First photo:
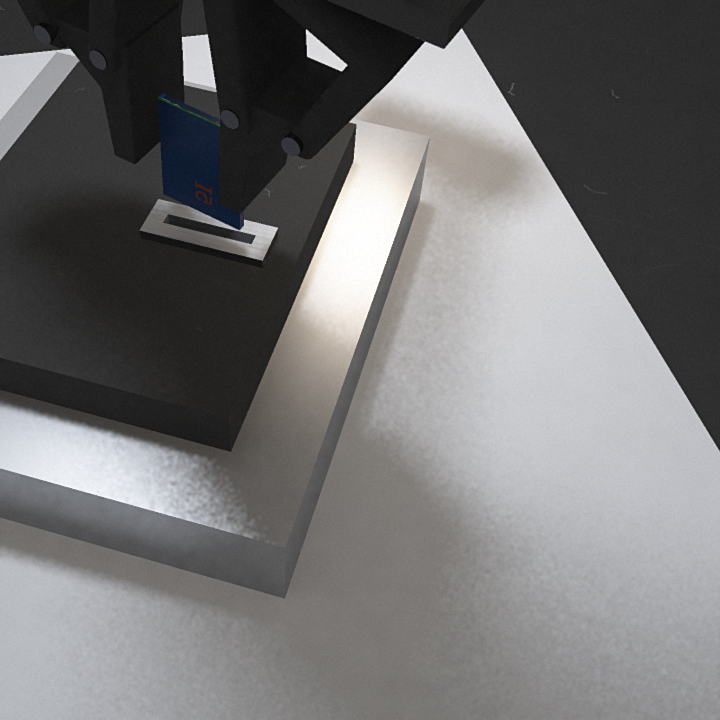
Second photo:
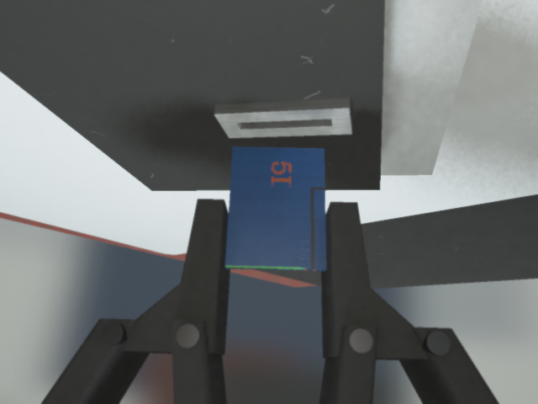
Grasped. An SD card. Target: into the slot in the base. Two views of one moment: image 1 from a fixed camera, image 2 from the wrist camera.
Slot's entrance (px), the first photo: [209, 229]
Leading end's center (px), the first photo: [203, 210]
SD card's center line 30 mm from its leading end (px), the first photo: [202, 120]
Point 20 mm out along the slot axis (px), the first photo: [204, 172]
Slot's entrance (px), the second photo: [284, 124]
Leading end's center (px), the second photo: [278, 149]
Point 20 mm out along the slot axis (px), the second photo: [278, 194]
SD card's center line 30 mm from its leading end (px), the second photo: [275, 261]
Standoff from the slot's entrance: 7.0 mm
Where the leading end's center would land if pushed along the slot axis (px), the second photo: [280, 125]
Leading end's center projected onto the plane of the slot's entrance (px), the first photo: [204, 229]
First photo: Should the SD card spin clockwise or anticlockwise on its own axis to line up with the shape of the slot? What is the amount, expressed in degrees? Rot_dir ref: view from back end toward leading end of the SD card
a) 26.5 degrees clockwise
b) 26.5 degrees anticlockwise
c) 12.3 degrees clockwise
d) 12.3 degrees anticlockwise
d
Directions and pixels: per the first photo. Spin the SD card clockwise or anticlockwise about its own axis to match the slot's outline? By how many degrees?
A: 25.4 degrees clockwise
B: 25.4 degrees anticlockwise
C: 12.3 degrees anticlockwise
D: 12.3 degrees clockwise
C
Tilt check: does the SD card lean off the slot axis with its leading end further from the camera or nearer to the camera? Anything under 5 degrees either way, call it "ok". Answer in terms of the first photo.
ok
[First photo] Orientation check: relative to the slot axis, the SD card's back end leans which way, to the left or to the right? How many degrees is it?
Right, 3.1 degrees
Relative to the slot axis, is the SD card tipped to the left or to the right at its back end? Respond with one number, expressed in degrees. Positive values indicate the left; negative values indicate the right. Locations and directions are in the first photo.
-3.1
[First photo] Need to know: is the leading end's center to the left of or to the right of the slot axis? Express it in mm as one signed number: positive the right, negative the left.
-1.2
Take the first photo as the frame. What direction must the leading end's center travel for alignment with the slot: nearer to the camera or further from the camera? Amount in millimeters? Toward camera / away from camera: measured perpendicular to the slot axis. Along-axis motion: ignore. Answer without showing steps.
Further, 0.1 mm
